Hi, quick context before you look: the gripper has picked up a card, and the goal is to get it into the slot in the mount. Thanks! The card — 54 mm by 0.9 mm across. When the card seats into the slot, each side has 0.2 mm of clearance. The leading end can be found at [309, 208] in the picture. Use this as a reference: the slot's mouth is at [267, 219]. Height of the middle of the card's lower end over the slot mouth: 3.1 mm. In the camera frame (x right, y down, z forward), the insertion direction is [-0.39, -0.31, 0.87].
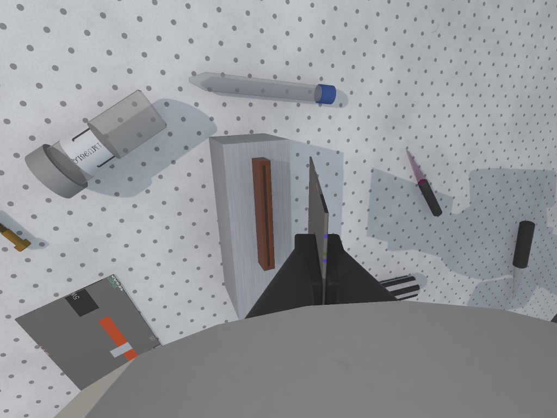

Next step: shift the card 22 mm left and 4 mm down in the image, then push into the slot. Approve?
No. Tilt the card's rear end 24.7° right, pivoting on its leading end. Then make that move, and push it straight in.

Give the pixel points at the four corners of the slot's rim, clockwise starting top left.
[263, 168], [266, 167], [270, 264], [268, 264]

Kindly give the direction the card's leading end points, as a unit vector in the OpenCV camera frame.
[0.04, -0.32, 0.95]

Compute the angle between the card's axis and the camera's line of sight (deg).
18.3

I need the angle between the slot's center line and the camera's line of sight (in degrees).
27.8

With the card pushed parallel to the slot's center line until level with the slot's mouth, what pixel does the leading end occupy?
[306, 206]

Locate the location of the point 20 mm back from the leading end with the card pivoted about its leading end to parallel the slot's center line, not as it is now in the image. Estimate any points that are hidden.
[328, 221]

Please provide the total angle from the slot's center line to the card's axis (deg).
24.7
